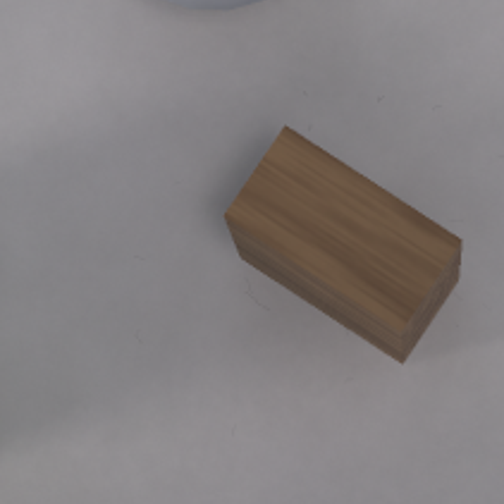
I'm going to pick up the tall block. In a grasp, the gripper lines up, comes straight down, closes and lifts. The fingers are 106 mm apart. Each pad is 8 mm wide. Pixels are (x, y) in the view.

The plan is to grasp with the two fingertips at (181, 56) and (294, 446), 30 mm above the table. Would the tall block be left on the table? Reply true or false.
true
